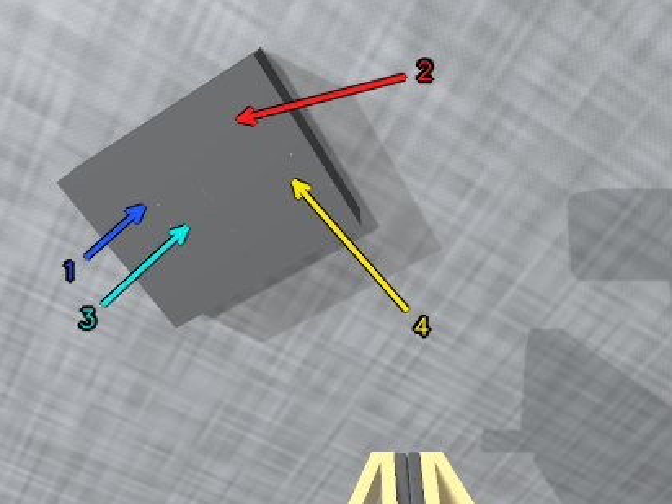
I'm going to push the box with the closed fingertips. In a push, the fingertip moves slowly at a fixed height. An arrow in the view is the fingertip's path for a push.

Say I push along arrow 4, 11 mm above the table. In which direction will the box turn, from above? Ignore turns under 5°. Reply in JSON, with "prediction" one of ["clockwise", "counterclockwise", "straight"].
{"prediction": "counterclockwise"}
